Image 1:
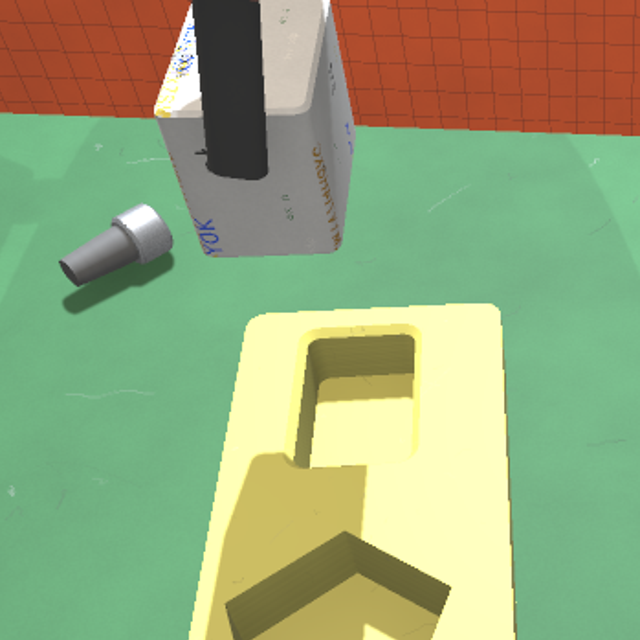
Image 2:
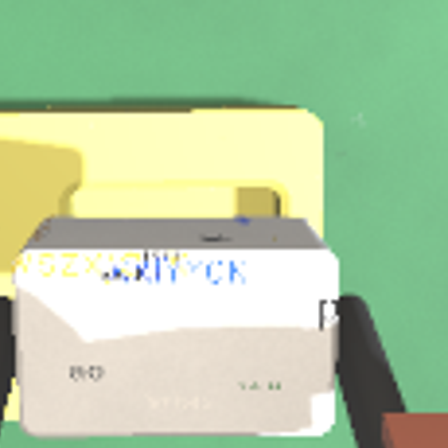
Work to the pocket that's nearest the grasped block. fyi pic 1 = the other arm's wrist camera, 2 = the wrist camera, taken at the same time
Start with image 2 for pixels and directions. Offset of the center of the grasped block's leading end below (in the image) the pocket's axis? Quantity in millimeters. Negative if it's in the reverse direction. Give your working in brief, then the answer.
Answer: Leading end at (176, 295), pocket at (175, 254)
Gap along the axis ≈ 59.6 mm
Pushed straight in, it lands at (175, 234)
Its miss has a component of 19.9 px up in the image
Scale that way ≈ 4.54 px/mm
Offset = 19.9 / 4.54 = 4.4 mm
Answer: -4.4
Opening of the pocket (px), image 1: (356, 391)
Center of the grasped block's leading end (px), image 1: (284, 191)
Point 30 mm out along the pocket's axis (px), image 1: (333, 299)
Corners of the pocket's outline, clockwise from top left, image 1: (307, 333), (414, 327), (410, 455), (290, 463)
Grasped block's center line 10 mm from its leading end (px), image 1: (273, 149)
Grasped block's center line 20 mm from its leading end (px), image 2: (176, 325)
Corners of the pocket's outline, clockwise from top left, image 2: (67, 190), (282, 187), (281, 315), (72, 319)
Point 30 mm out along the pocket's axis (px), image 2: (176, 283)
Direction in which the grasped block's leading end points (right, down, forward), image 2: [-0.03, -0.24, 0.97]
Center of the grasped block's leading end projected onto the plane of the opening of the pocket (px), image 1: (338, 392)
